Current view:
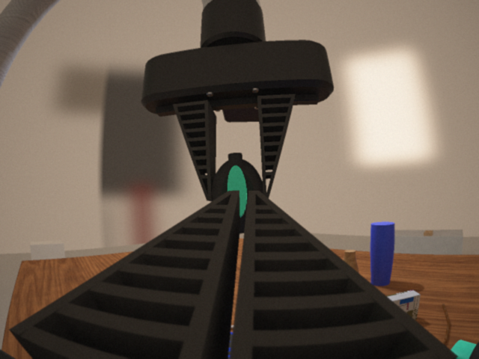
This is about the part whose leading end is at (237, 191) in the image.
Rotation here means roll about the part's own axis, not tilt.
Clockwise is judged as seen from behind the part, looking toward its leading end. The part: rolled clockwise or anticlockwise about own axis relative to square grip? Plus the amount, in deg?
2° clockwise
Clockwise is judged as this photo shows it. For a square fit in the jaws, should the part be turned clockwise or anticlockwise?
Clockwise
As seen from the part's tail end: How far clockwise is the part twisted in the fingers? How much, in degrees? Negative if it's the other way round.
2
